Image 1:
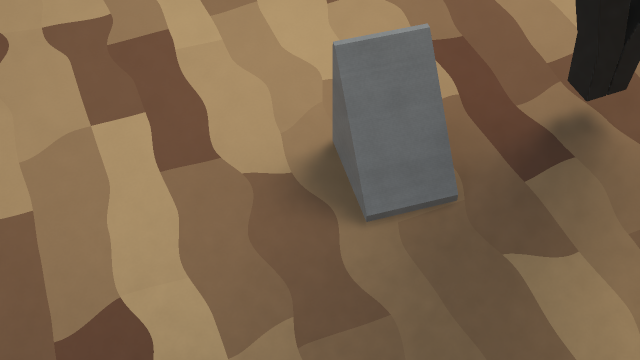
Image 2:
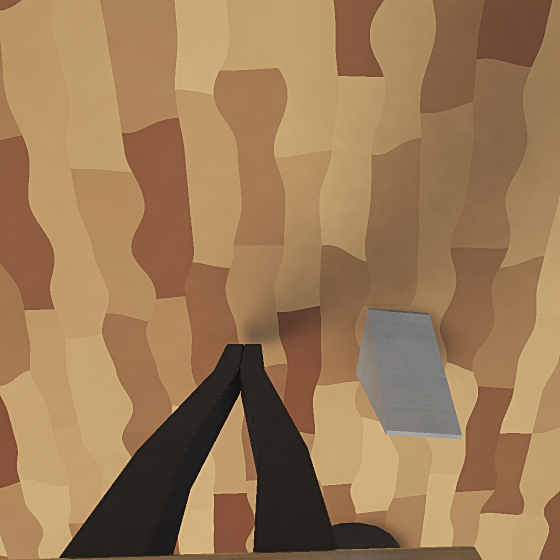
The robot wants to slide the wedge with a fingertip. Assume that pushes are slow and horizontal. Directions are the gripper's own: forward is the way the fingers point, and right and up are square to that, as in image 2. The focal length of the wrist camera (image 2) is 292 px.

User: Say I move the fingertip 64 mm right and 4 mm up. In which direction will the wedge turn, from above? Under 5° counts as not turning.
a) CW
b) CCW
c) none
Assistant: a

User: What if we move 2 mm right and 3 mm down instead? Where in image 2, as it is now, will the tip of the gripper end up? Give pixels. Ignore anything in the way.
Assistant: (248, 361)

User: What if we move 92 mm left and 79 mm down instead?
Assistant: (74, 491)
